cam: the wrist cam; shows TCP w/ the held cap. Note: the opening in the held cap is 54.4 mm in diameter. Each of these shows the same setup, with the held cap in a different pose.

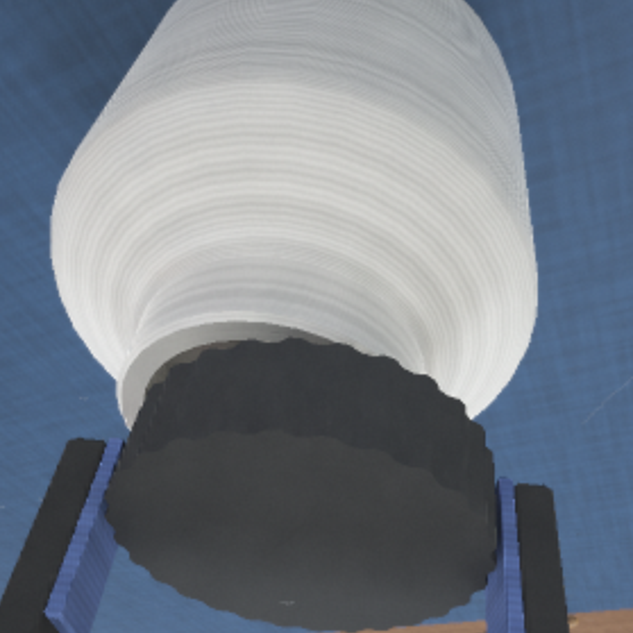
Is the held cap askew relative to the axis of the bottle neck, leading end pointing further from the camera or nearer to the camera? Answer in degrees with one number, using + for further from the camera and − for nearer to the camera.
+1
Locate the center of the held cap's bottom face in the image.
(314,469)

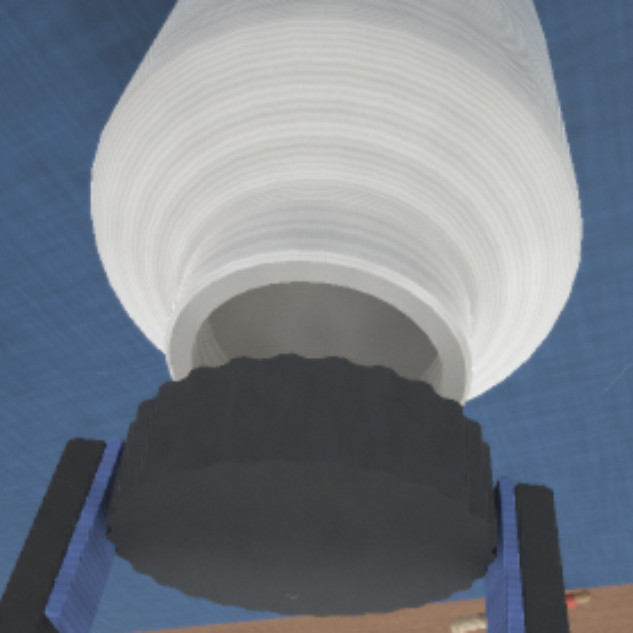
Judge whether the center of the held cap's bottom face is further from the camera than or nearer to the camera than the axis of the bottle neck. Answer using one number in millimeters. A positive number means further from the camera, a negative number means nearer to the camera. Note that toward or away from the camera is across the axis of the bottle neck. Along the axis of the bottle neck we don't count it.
+5
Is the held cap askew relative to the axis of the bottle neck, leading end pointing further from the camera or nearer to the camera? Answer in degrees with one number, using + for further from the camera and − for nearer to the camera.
-4
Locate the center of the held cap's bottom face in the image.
(310,467)

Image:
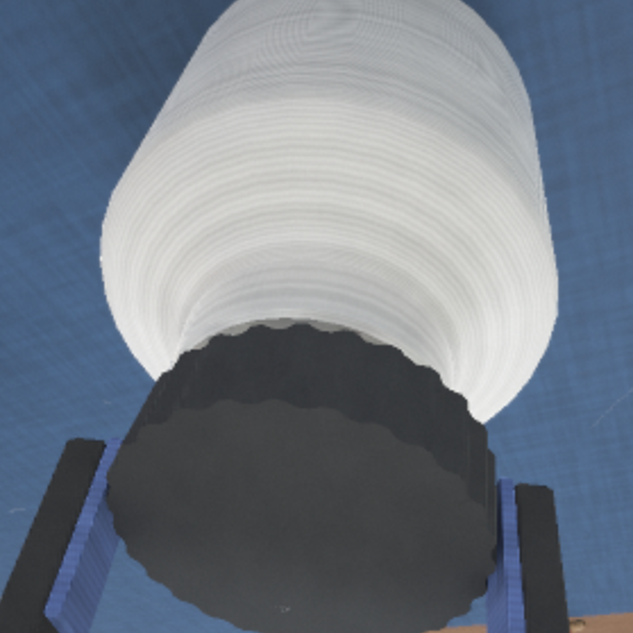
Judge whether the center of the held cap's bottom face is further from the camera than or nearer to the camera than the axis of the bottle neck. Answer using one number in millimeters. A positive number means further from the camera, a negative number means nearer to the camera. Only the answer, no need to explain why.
-5
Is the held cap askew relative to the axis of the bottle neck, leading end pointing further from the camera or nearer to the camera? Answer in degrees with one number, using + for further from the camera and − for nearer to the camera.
+6
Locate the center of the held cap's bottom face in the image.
(316,470)

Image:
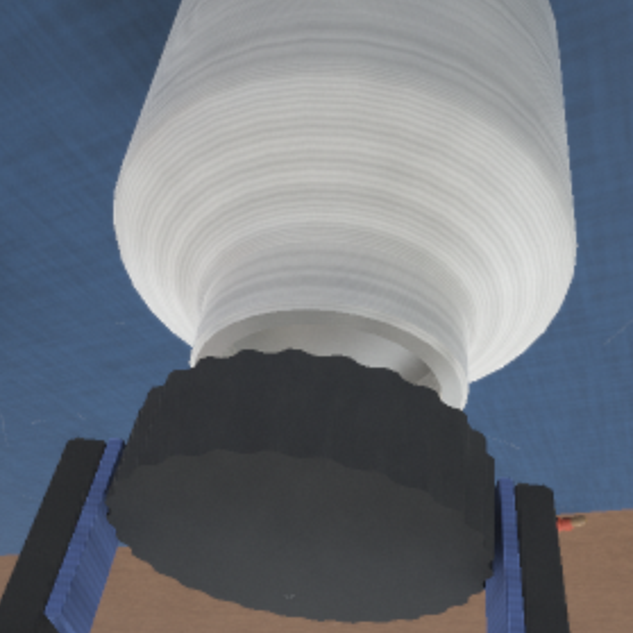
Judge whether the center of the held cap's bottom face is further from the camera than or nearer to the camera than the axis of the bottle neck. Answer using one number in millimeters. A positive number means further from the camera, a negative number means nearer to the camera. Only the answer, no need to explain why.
-9
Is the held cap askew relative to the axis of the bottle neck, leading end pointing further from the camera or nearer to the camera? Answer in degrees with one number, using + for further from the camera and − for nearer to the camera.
+6
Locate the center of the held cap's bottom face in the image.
(315,468)
